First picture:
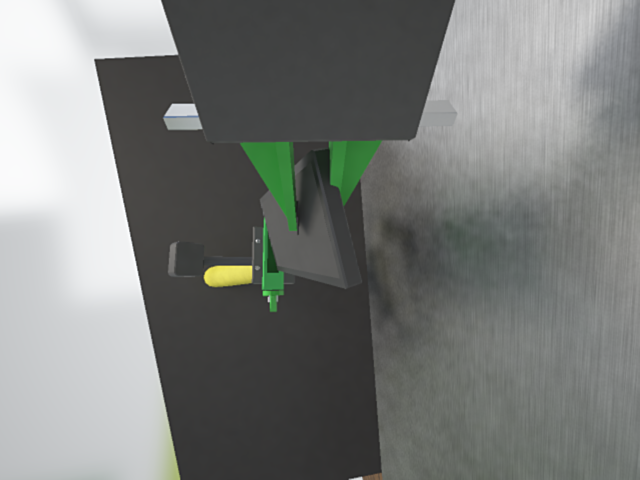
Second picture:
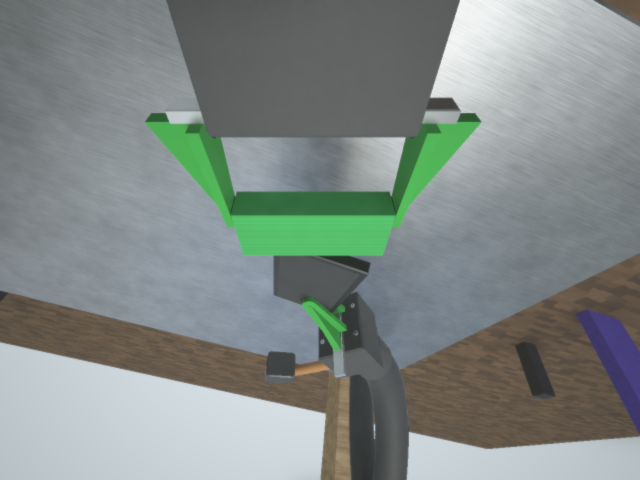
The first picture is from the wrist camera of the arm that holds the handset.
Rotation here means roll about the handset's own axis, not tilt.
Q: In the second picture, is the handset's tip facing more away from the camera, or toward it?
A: toward
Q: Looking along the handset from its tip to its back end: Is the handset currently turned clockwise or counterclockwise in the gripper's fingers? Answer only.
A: clockwise
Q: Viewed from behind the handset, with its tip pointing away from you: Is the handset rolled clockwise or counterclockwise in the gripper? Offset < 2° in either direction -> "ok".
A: counterclockwise
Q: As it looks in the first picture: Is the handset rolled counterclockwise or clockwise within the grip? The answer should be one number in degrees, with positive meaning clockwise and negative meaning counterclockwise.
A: -14.1
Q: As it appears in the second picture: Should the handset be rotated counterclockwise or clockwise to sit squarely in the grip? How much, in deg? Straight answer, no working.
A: counterclockwise, 14.1°
